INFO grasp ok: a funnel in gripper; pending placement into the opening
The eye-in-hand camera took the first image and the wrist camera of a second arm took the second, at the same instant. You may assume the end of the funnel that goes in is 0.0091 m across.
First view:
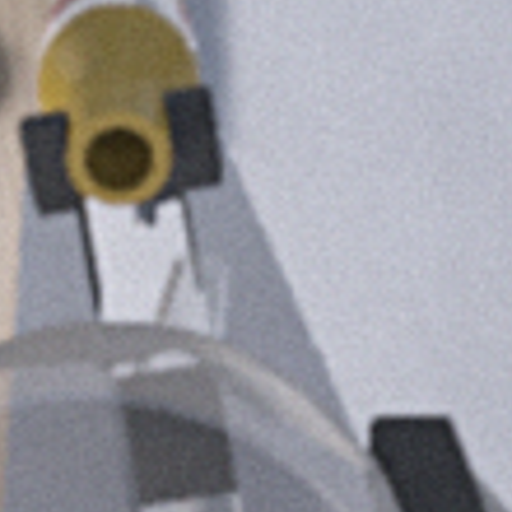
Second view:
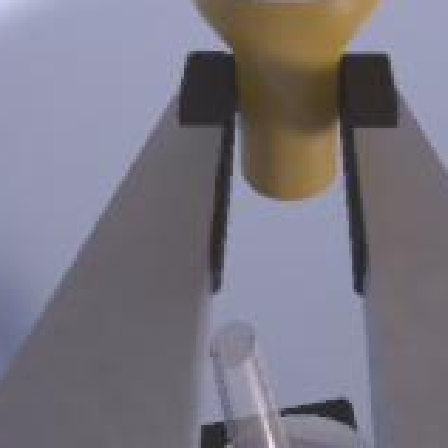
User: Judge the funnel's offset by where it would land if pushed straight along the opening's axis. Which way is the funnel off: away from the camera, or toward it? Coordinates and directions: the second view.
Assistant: toward
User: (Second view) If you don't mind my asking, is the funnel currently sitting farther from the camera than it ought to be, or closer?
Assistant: closer
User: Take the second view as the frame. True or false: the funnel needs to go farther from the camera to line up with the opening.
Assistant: True
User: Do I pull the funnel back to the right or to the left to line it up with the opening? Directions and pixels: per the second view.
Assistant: right
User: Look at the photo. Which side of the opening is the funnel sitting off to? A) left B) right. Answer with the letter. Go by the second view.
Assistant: A
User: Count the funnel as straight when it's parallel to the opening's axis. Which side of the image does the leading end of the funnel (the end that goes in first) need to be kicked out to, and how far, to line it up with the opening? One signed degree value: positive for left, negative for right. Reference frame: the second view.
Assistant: -9.6°
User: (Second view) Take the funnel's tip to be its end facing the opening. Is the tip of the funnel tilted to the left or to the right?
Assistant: The tip is tilted to the left.
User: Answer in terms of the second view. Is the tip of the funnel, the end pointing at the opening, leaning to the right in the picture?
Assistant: No
